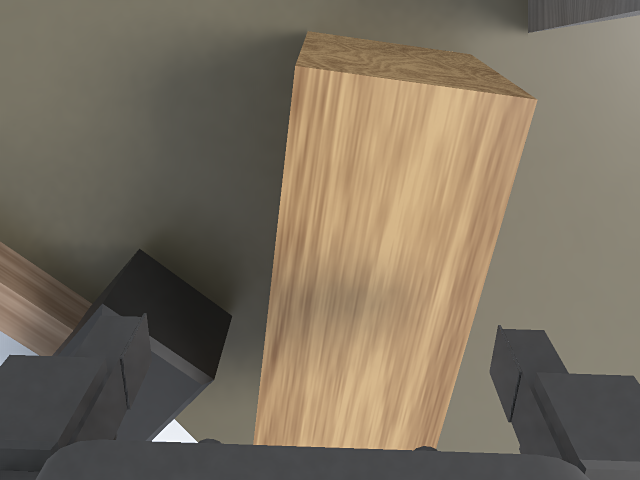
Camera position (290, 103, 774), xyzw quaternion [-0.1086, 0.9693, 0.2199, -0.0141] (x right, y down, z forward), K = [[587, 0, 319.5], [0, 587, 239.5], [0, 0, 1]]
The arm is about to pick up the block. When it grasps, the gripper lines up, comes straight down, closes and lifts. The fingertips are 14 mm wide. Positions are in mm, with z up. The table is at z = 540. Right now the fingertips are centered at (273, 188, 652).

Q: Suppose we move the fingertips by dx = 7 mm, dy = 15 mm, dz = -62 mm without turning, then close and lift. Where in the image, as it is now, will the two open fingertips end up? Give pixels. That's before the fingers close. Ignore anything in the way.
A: (175, 267) and (417, 275)

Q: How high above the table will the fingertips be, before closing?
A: 50 mm

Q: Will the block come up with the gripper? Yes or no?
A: No

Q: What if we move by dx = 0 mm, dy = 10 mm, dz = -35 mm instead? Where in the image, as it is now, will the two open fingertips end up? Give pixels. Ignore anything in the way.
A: (178, 299) and (454, 308)

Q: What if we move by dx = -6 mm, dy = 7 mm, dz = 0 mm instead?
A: (171, 364) and (507, 375)

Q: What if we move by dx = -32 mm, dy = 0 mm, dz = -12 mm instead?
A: (277, 334) and (593, 345)

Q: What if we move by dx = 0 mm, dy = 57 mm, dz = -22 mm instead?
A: (151, 440) and (417, 449)
